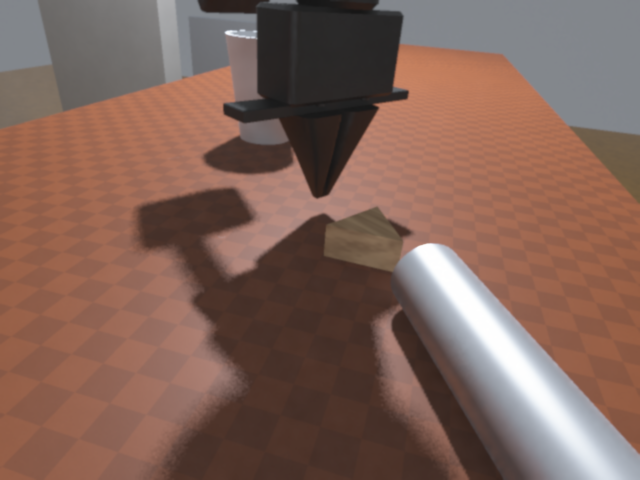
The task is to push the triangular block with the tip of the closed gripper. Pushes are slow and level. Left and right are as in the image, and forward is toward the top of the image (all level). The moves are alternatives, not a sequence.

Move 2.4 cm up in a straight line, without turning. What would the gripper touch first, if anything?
Nothing

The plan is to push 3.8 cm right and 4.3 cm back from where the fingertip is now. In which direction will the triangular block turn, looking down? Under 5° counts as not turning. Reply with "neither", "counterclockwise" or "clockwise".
clockwise

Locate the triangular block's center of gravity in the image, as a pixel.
(366, 238)
